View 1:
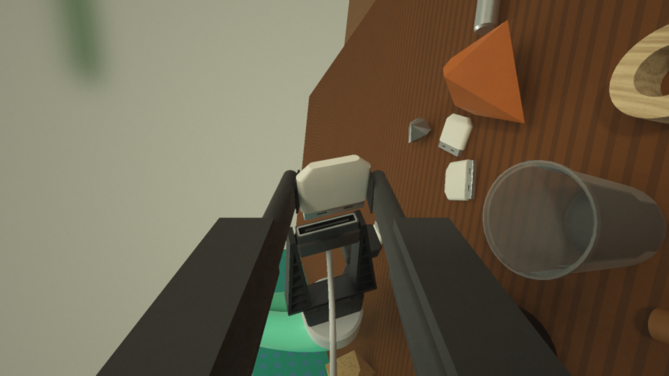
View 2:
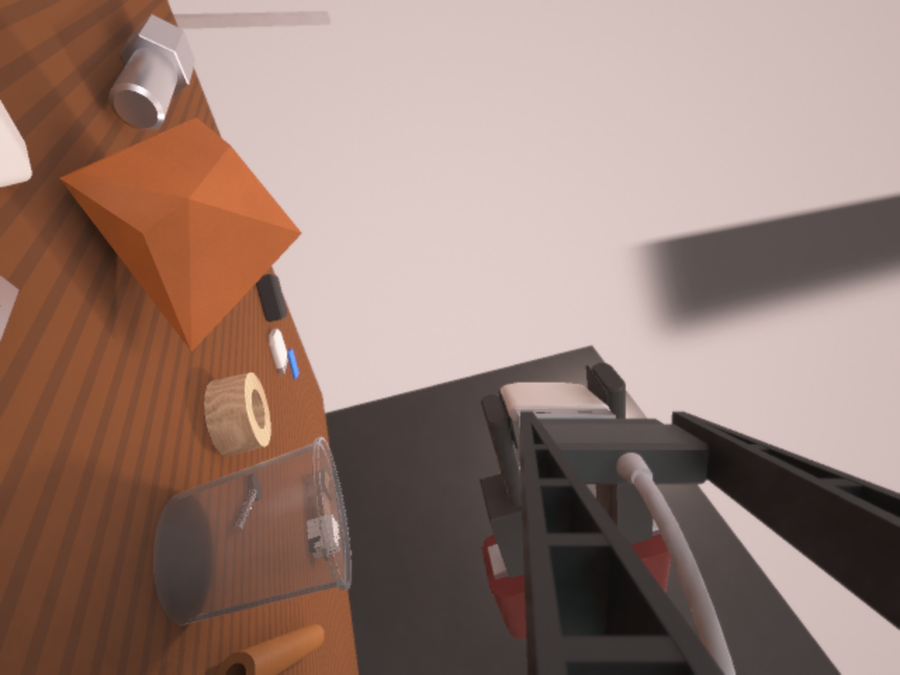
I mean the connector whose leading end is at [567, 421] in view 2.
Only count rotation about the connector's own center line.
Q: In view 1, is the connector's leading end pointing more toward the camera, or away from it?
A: Away
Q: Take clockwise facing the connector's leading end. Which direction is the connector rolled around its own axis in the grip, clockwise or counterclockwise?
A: Clockwise
